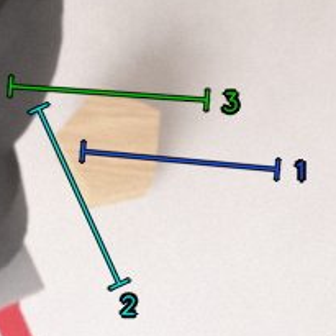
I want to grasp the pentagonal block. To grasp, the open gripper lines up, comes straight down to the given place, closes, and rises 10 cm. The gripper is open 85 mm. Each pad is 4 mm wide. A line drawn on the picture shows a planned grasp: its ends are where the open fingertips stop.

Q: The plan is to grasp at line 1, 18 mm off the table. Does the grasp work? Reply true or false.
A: false
